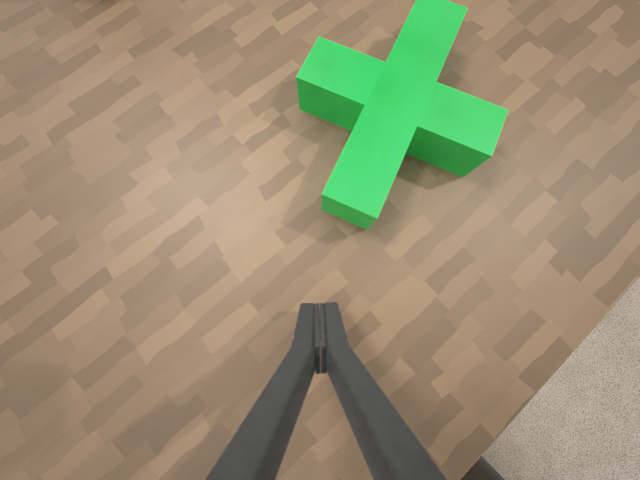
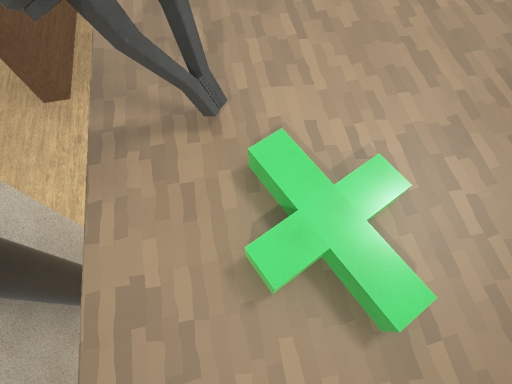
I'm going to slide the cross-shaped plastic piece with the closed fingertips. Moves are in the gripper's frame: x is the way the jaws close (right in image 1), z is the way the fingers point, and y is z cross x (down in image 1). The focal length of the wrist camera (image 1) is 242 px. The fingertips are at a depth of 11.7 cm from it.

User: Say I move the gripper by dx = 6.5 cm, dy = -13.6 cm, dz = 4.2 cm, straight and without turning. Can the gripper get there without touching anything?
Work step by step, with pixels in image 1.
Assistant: Path of the gripper's tip: (319, 315) to (452, 8)
Height above the table: 1.0 cm to 4.3 cm
After 4.5 cm, a finger hits the cross-shaped plastic piece at (374, 216).
Answer: No
